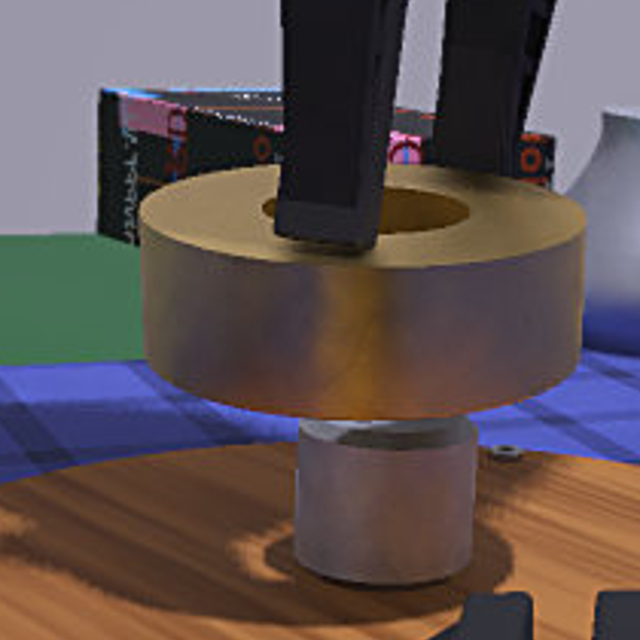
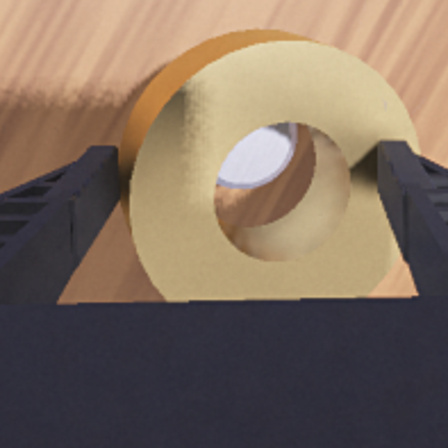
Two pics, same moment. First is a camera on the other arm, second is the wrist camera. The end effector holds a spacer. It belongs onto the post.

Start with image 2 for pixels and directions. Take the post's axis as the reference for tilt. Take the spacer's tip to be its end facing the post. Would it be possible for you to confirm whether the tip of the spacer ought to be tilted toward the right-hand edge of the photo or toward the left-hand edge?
It ought to be tilted toward the right-hand edge.

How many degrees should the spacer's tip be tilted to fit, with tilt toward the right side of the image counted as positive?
6°

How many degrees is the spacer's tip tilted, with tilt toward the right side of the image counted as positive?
-6°

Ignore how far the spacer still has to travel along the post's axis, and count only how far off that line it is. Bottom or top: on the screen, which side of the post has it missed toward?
bottom

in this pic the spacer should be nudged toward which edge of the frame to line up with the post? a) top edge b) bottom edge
a

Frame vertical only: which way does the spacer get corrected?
Toward the top
